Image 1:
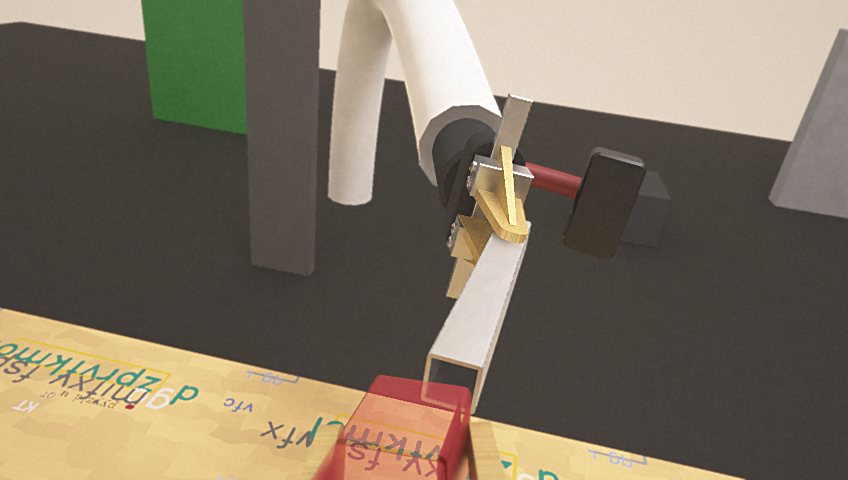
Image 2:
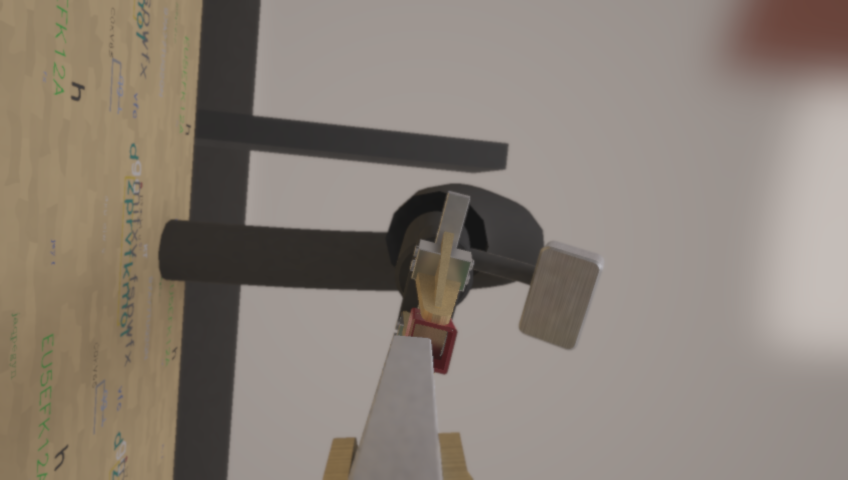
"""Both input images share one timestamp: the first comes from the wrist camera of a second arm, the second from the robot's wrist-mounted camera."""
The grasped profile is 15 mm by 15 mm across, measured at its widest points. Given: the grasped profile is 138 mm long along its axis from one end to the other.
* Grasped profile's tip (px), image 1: (451, 384)
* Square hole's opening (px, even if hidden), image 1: (422, 422)
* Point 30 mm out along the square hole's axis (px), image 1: (453, 352)
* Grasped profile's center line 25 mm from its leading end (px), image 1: (469, 340)
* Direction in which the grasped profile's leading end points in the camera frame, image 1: [-0.26, 0.30, -0.92]
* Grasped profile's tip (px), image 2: (410, 356)
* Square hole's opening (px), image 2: (429, 346)
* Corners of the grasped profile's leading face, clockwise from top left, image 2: (392, 335), (431, 338), (427, 377), (388, 373)
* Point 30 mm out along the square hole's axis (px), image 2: (432, 361)
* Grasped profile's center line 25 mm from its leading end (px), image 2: (408, 371)
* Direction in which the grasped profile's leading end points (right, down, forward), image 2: [0.00, 0.00, 1.00]
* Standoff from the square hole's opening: 2.9 cm
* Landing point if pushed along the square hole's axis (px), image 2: (410, 342)
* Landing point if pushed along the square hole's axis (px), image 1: (421, 455)
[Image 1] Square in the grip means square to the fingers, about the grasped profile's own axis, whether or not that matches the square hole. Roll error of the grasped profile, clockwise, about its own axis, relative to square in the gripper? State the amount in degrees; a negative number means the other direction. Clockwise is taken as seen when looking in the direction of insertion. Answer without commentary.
7
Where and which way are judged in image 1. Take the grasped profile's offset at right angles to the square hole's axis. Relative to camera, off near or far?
Far
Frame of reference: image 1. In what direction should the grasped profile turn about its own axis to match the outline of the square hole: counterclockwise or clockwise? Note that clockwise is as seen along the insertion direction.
Clockwise
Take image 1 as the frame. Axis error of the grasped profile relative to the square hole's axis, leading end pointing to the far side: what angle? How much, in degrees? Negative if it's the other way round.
-1
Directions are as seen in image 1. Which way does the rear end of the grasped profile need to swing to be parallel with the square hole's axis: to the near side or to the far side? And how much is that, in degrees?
Near side, 1°
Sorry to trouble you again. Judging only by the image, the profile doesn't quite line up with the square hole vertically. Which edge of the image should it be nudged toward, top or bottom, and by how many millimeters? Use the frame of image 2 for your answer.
Bottom, 2 mm
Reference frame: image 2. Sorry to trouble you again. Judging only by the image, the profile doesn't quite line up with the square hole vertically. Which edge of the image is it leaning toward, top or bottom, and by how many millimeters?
Top, 2 mm
